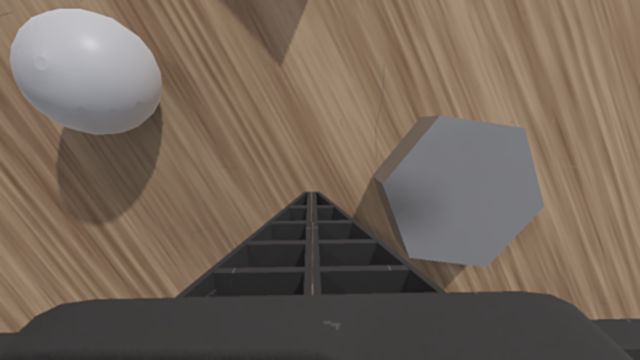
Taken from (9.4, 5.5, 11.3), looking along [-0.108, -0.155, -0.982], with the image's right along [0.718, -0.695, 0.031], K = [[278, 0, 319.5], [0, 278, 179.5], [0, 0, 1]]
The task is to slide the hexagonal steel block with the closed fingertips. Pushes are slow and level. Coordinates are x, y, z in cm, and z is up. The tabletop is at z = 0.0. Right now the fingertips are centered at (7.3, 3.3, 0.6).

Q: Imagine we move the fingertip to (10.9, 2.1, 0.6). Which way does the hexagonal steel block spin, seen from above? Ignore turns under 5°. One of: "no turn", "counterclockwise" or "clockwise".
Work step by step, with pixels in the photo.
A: The push goes from (311, 205) to (398, 164).
In the photo, it goes mostly right.
The center of mass is at (452, 190).
The push's line passes above the center of mass.
Pushing right, above the center of mass, turns it clockwise.
Answer: clockwise

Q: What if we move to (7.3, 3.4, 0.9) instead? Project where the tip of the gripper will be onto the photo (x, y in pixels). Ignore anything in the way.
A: (310, 206)

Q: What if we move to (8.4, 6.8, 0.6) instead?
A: (267, 123)

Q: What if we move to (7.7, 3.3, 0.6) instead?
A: (319, 198)

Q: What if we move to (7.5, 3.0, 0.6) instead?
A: (321, 209)

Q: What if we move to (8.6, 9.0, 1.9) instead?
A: (216, 64)
